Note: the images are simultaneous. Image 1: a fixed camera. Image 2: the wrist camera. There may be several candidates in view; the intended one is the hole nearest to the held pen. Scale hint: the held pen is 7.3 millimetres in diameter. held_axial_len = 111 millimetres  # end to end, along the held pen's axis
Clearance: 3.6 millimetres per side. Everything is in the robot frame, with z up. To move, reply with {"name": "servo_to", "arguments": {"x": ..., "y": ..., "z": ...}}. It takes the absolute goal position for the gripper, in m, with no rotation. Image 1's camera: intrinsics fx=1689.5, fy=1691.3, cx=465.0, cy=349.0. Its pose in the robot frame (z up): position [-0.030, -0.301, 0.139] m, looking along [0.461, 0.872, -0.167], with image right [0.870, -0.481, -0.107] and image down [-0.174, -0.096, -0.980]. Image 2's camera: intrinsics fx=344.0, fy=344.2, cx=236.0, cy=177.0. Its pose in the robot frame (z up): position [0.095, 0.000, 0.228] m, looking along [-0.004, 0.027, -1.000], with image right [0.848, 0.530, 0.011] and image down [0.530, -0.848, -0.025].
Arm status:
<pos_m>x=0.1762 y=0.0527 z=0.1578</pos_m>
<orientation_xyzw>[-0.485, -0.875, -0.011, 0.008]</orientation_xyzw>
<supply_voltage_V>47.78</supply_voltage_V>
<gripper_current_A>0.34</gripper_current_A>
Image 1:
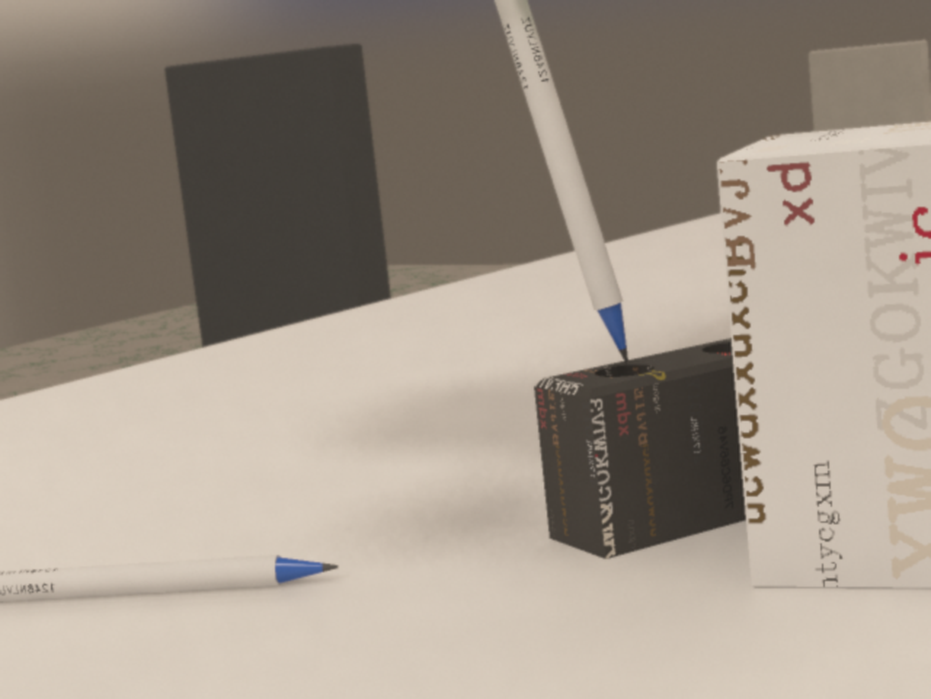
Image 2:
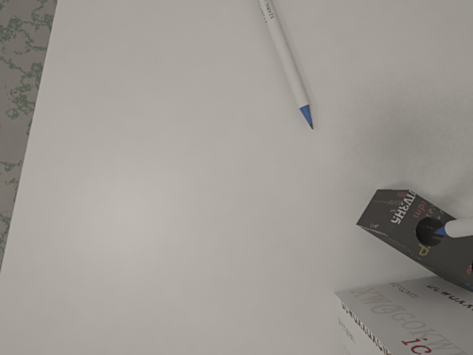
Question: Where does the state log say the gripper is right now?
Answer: x=0.1762 y=0.0527 z=0.1578
